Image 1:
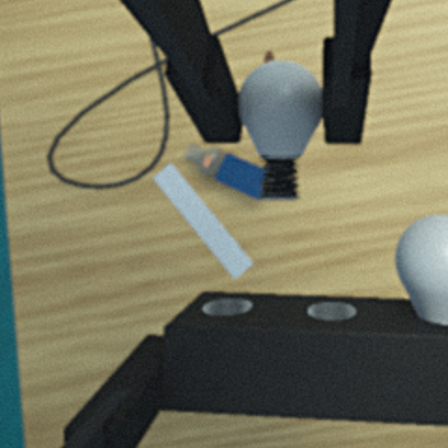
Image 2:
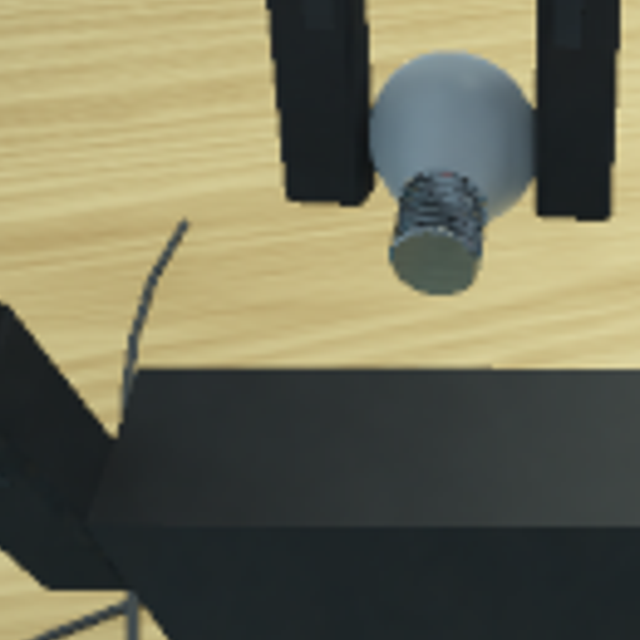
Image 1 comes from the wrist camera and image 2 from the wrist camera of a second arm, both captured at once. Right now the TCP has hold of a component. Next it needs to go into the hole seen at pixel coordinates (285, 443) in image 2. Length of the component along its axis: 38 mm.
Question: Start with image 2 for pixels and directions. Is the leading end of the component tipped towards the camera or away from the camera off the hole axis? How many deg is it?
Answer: Towards, 1.9°
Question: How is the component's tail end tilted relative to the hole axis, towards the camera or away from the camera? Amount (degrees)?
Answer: Away, 1.9°
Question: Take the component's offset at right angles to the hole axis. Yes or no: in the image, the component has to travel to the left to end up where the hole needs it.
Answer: Yes
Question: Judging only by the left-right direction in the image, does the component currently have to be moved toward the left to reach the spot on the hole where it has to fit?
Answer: Yes
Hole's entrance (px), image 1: (227, 306)
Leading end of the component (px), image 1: (279, 199)
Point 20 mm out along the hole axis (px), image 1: (229, 234)
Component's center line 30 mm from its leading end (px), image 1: (282, 91)
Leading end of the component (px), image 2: (433, 265)
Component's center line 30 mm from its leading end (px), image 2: (458, 126)
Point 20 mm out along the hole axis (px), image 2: (313, 319)
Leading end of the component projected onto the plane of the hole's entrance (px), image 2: (405, 444)
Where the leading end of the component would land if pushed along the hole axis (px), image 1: (277, 308)
